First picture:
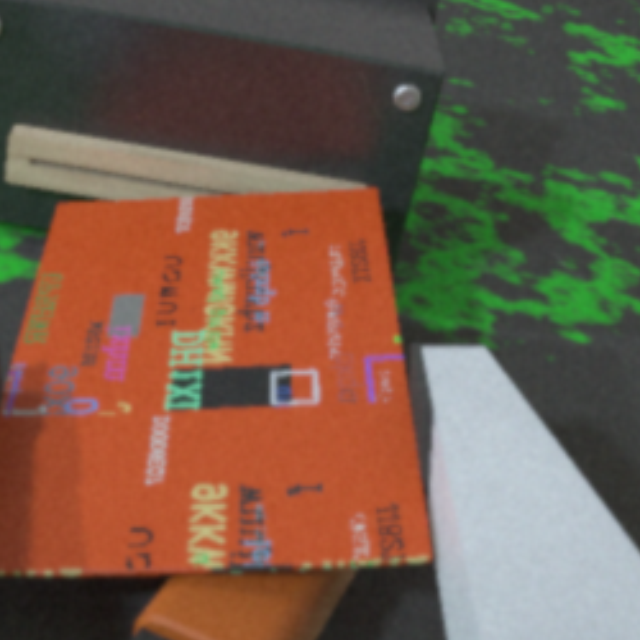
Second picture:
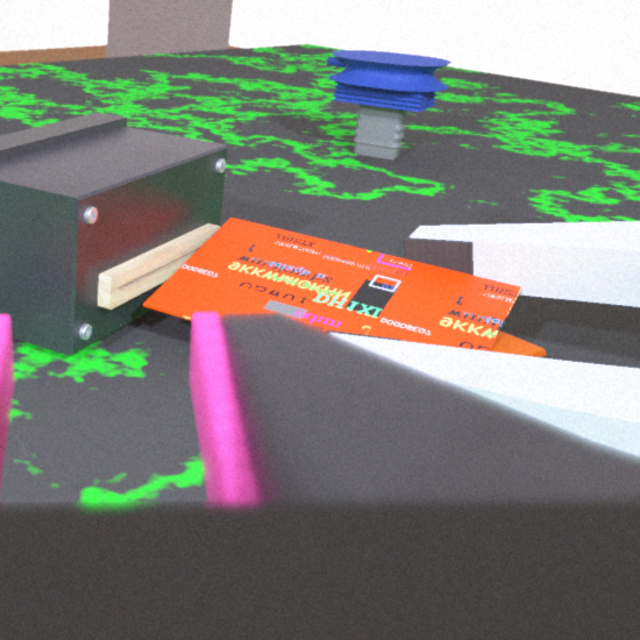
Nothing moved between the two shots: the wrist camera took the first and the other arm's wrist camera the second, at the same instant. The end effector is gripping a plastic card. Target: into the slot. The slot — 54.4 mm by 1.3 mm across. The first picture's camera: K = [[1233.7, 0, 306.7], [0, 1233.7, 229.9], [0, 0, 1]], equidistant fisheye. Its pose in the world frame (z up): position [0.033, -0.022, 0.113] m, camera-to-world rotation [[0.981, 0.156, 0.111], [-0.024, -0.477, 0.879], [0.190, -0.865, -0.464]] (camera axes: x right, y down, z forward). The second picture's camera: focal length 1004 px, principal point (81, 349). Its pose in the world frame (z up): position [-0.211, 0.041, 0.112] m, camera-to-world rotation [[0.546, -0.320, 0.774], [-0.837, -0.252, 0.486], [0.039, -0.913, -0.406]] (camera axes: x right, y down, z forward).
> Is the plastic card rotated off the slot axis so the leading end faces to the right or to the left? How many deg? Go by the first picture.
left, 2 deg
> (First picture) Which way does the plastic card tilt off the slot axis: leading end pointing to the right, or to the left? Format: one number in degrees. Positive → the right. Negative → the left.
-2
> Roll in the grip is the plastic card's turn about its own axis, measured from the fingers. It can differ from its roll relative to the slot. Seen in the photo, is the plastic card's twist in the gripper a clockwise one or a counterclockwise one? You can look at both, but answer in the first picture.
It's a counterclockwise twist.
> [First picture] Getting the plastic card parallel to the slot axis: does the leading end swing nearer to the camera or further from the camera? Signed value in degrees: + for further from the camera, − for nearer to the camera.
2
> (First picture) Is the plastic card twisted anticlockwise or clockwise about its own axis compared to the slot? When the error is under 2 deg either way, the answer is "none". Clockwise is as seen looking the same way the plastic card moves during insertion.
anticlockwise
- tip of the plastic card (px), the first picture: (216, 197)
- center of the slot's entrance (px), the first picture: (184, 188)
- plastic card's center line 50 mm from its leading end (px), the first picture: (202, 377)
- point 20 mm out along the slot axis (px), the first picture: (173, 244)
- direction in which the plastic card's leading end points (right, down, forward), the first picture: [-0.03, -0.51, 0.86]
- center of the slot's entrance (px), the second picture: (169, 264)
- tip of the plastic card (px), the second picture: (189, 259)
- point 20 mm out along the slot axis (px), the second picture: (231, 280)
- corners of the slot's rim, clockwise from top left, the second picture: (120, 286), (211, 241), (211, 245), (120, 291)
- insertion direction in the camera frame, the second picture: [-0.82, -0.26, 0.50]
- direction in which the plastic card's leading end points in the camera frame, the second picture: [-0.84, -0.28, 0.47]
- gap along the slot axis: 3 mm
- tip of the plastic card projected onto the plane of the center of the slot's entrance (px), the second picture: (178, 256)
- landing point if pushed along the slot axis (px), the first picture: (217, 188)
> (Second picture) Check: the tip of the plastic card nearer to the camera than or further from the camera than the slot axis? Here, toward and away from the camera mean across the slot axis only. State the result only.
further
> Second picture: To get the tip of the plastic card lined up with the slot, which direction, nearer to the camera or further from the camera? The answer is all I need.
nearer
